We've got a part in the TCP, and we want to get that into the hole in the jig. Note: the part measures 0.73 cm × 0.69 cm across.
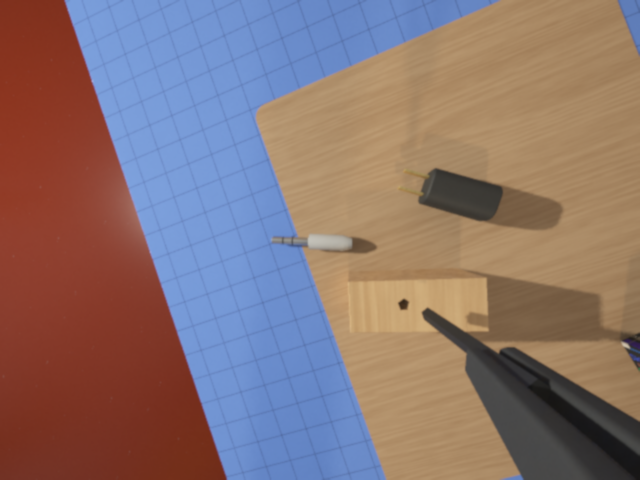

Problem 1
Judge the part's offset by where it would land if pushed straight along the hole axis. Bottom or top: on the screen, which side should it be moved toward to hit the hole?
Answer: top
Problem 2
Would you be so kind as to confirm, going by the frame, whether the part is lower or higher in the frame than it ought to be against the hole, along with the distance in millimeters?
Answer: Lower, 1.4 mm
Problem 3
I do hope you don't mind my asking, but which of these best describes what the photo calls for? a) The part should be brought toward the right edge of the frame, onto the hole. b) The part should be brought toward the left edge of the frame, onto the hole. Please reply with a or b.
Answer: b
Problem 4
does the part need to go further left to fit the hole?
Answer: yes
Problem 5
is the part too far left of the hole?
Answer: no
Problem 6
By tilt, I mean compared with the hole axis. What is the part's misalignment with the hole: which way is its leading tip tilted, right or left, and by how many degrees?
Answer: Left, 6 degrees
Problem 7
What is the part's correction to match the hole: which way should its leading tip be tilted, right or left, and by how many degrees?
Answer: Right, 6 degrees
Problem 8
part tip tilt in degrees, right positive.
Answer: -6
